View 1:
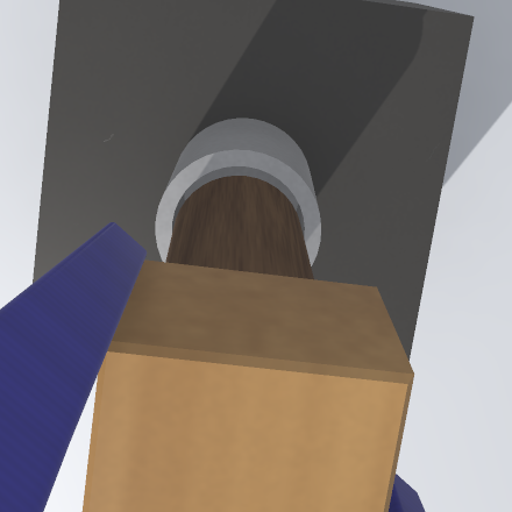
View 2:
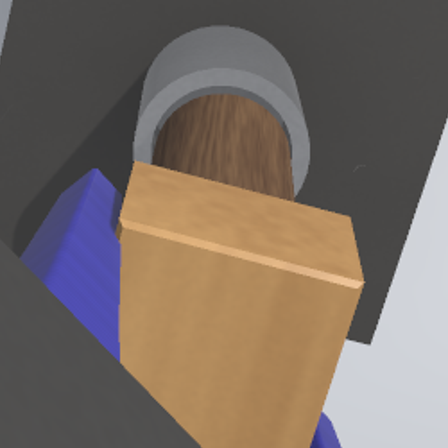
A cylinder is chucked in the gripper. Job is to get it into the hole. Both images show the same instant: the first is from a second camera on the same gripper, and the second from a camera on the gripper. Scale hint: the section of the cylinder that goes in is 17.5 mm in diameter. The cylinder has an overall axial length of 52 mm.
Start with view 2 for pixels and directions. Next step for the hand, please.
It's lined up and straight, so guide it straight in.
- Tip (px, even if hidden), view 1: (237, 232)
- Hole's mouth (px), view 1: (238, 230)
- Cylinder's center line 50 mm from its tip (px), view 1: (238, 483)
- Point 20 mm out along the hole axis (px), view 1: (232, 293)
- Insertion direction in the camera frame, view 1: [-0.01, -0.17, 0.99]
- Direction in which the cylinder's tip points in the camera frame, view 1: [-0.04, -0.17, 0.98]
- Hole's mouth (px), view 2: (221, 152)
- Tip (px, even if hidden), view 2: (222, 152)
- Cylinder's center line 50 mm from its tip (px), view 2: (210, 350)
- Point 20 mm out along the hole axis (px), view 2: (223, 215)
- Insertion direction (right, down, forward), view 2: [0.05, -0.28, 0.96]
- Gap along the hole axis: 0.4 mm
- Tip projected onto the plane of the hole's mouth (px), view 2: (222, 151)
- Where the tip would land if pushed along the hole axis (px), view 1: (237, 231)
